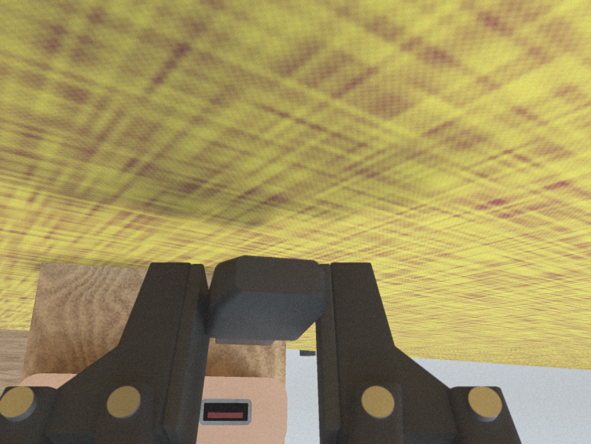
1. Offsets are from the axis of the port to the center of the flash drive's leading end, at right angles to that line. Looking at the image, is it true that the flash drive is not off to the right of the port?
Yes

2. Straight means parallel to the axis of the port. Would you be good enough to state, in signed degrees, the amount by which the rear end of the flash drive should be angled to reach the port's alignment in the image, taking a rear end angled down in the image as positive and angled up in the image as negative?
+8°

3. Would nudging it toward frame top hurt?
Yes

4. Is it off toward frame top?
Yes
